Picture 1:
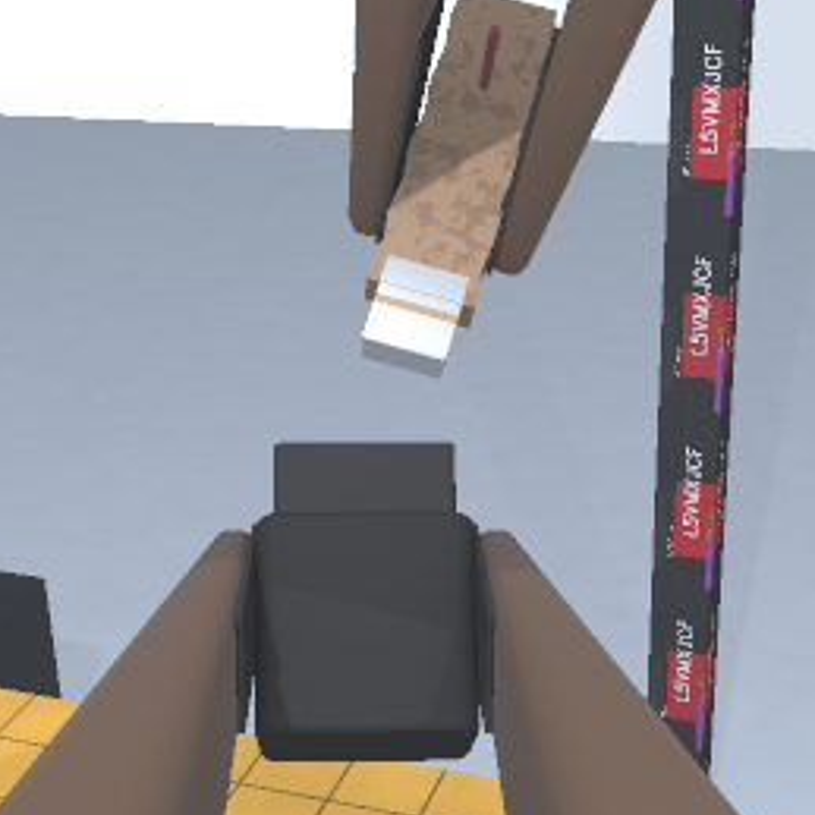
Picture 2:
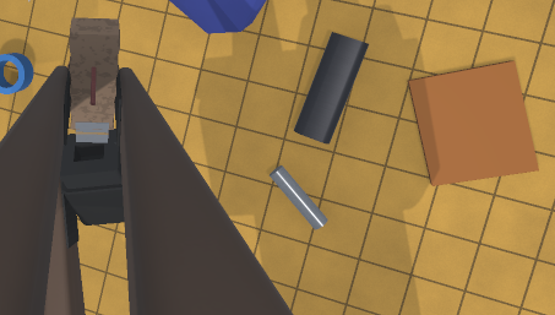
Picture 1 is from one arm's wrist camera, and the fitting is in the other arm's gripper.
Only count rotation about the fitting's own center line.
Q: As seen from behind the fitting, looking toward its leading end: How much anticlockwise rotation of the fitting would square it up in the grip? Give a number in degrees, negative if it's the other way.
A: 0
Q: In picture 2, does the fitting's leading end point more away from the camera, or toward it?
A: away
